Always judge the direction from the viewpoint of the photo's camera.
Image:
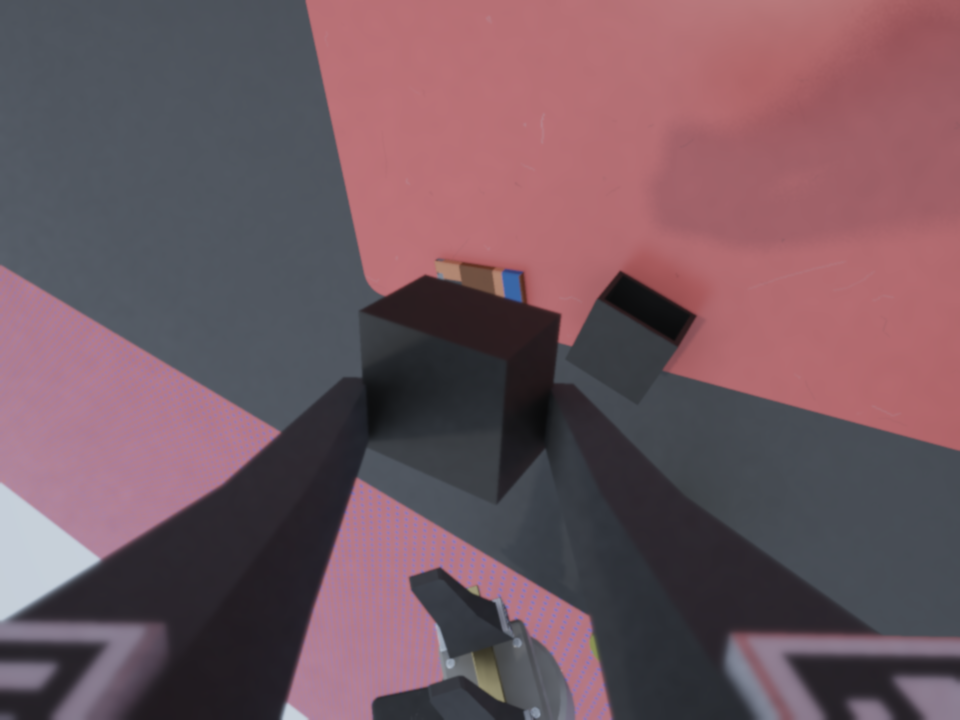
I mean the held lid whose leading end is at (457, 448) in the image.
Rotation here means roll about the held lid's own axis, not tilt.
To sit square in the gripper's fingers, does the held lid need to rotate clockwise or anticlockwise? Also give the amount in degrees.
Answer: 31.8° anticlockwise
